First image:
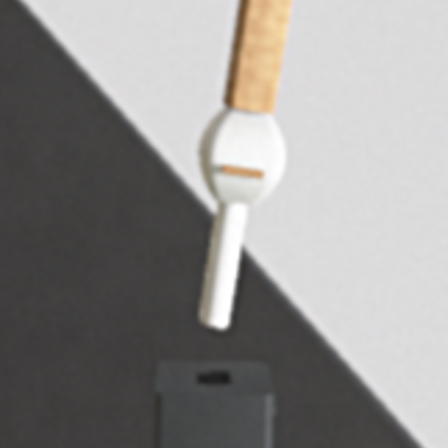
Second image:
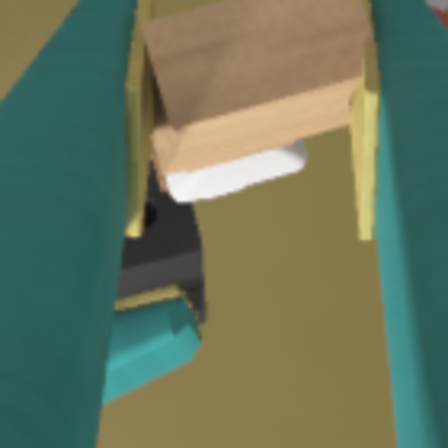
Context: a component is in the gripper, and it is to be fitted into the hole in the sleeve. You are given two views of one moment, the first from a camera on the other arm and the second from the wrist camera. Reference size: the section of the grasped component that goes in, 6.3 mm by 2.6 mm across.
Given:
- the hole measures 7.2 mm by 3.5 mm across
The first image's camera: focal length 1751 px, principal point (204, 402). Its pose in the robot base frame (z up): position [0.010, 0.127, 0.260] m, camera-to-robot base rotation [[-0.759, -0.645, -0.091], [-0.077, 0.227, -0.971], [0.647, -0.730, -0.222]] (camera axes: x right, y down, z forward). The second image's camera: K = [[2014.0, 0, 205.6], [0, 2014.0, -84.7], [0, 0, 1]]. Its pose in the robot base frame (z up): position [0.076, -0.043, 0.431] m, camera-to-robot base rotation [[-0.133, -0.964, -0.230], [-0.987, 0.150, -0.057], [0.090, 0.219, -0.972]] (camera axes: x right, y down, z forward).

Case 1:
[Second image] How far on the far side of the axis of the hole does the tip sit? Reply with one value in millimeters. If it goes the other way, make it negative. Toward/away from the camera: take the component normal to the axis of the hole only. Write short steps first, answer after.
The second image: tip at (220, 182), hole at (124, 216)
The first image: tip at (213, 321), hole at (213, 377)
Let g be the gap along the axis, d the offset away from the second image's camera, and s the offset to the right in the second image
s ≈ 10.7 mm
In the second image it looks 1.8 mm out along the axis: 0.31 g + 0.95 d - 0.07 s = 1.8
In the first image it looks 5.8 mm out along the axis: 0.98 g + 0.03 d + 0.21 s = 5.8
Solving: g = 3.6 mm, d = 1.5 mm
Answer: +1.5

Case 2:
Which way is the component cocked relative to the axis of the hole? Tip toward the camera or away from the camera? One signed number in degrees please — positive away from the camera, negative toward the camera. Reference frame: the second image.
+7

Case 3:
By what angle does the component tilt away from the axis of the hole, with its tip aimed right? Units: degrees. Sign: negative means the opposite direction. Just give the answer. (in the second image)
-3

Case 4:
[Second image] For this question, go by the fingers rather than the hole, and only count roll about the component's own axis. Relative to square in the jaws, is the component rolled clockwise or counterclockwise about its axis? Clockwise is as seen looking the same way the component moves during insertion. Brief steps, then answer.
Across its tip, its midline runs from (192, 190) to (247, 174)
Square in the fingers, that would run from (191, 181) to (249, 183)
So it's rolled about 18° counterclockwise
Answer: Counterclockwise

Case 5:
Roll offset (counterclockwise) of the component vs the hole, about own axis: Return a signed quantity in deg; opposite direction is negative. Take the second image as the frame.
+3

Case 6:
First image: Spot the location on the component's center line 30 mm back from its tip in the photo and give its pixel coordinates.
(259, 31)

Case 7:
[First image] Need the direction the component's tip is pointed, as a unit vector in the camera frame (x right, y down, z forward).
[-0.16, 0.97, 0.19]

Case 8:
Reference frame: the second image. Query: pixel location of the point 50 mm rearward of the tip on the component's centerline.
(257, 63)

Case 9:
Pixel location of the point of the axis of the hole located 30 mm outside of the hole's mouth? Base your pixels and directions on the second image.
(108, 120)

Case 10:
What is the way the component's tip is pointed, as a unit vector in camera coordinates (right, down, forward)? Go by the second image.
[-0.06, 0.33, 0.94]

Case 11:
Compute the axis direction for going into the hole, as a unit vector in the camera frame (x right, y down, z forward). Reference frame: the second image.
[0.02, 0.44, 0.90]

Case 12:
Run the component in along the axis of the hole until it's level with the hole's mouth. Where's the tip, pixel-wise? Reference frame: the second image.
(220, 193)

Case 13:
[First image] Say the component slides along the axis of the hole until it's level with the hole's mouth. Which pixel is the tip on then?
(212, 355)

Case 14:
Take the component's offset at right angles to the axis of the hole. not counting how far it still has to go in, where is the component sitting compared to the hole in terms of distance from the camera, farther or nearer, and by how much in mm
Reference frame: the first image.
farther, 10.8 mm

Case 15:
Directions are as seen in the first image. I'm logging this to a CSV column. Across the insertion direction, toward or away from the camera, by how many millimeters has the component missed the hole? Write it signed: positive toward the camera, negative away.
-10.8
